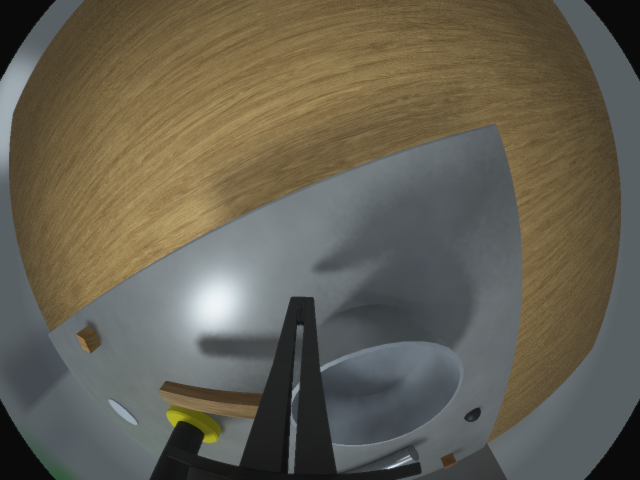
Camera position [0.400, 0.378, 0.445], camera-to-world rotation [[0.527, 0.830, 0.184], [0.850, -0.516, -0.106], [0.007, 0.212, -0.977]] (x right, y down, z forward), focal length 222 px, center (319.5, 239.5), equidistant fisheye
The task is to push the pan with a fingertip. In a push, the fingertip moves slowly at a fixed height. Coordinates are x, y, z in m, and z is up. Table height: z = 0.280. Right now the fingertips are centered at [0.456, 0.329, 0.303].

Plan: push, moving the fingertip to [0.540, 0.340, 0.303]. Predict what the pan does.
It slides, and turns clockwise by about 15° (seen from above).
